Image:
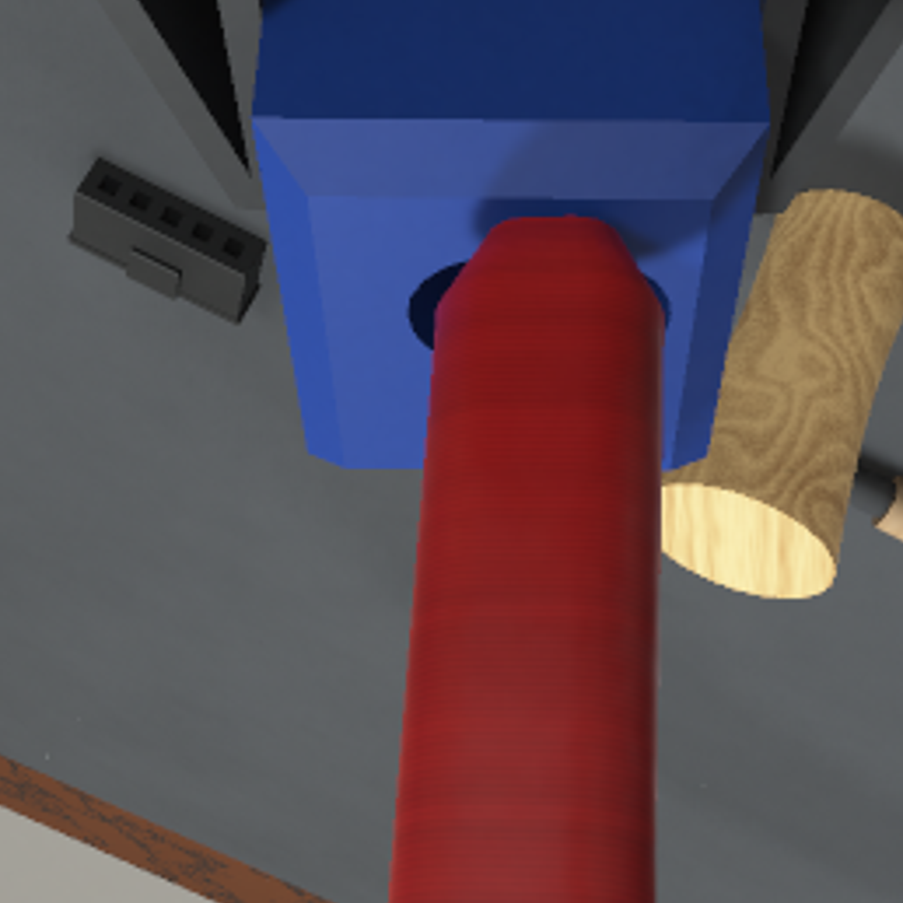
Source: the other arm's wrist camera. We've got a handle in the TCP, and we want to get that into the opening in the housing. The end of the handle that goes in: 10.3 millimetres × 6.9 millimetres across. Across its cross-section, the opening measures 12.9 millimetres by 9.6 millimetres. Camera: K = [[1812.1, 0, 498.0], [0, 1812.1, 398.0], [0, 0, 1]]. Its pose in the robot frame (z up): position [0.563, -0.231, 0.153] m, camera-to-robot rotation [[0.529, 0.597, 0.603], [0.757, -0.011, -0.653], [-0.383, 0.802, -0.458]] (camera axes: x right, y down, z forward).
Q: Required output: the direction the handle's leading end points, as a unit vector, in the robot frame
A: [-0.22, -0.25, -0.94]
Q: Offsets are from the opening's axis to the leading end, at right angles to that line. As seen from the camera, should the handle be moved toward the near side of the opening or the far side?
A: far
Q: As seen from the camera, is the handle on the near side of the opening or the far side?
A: near
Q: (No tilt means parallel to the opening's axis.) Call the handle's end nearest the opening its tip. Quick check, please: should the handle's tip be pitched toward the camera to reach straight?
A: No
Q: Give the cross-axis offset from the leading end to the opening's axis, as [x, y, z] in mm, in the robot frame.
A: [5.1, -4.0, 0.5]
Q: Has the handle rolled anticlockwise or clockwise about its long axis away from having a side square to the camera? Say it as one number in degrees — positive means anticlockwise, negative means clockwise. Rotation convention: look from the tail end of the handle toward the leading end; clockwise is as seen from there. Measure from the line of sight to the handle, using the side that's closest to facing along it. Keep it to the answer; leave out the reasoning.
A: +7.7
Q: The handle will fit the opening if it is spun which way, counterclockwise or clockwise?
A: clockwise
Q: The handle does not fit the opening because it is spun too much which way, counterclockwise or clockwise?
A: counterclockwise
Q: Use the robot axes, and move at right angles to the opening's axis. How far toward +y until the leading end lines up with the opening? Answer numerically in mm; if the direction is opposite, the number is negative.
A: -4
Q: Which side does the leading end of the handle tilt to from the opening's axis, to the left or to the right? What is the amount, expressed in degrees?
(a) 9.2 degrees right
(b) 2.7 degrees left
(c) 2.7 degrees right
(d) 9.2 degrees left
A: c
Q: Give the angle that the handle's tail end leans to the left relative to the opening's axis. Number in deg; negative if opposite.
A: +2.7
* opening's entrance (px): (539, 315)
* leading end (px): (553, 241)
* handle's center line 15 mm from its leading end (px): (538, 542)
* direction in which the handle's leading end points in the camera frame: [0.06, -0.89, 0.46]
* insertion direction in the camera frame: [0.01, -0.84, 0.54]
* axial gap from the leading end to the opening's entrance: 0 mm
